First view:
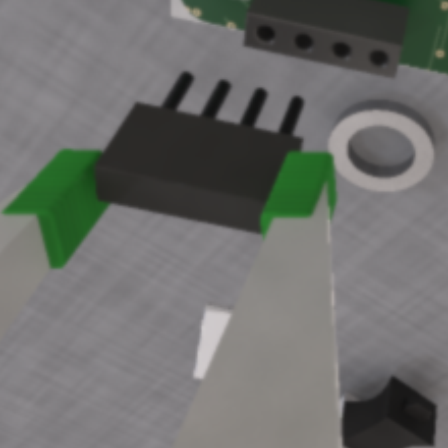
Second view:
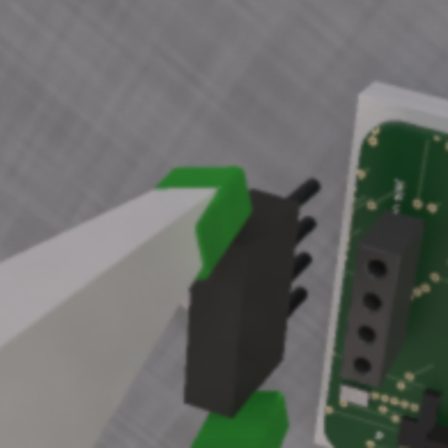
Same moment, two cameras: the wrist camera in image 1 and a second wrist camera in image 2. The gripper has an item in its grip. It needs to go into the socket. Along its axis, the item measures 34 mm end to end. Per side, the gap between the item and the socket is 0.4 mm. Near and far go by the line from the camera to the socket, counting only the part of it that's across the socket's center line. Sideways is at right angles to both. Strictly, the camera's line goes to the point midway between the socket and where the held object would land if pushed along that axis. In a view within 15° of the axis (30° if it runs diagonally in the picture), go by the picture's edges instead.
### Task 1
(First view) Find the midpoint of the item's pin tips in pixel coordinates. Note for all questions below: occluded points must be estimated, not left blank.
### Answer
[242, 89]
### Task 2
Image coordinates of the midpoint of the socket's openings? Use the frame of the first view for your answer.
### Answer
[322, 47]
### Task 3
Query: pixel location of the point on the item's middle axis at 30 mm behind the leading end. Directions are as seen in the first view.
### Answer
[194, 186]
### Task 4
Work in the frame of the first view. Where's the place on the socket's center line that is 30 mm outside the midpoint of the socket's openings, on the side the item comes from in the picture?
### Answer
[290, 137]
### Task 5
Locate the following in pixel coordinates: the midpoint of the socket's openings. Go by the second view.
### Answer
[368, 319]
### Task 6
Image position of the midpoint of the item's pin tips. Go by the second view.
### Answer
[306, 240]
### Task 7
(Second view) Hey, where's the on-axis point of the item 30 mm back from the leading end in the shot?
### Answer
[226, 316]
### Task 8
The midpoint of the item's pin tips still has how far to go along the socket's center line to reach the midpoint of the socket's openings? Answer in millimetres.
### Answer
1.8 mm
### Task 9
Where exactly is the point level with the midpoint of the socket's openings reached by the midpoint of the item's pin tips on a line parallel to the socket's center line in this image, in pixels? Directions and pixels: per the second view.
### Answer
[310, 236]
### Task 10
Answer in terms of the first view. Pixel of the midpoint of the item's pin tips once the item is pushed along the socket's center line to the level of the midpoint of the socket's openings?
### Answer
[245, 84]
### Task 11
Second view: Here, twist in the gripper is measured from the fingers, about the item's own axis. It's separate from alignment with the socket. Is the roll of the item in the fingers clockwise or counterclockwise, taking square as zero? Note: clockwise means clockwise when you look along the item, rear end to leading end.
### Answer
clockwise
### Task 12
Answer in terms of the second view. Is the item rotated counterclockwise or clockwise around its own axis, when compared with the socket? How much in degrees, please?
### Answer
0°
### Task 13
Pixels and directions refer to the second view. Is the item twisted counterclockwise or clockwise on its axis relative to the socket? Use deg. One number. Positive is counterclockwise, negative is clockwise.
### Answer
0
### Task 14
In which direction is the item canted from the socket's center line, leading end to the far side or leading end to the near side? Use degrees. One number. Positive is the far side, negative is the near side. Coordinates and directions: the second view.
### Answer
1
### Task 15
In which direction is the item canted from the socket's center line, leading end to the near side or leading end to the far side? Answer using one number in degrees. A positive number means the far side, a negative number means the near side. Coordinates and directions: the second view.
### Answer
1
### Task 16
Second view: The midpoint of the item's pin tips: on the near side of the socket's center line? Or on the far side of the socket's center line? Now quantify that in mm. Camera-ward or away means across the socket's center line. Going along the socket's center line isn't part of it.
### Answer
near side, 7.6 mm
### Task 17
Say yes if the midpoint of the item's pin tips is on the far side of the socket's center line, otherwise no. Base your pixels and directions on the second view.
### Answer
no
